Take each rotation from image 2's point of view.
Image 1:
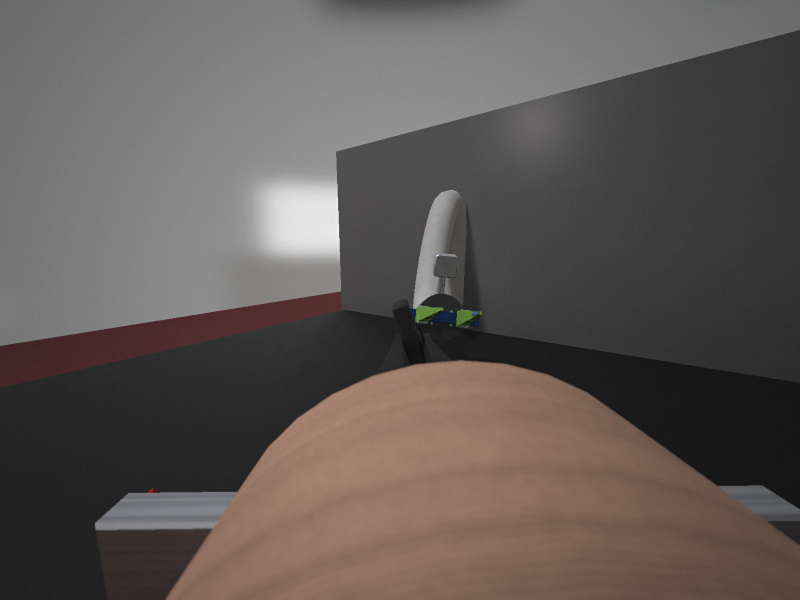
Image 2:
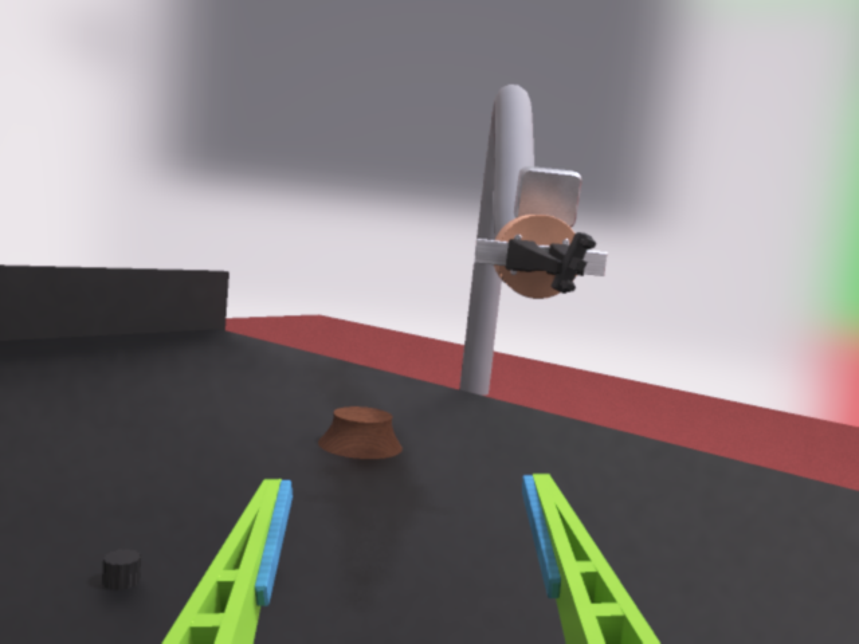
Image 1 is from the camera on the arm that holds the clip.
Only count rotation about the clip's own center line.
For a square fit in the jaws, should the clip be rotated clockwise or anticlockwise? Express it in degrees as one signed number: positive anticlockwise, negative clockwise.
18
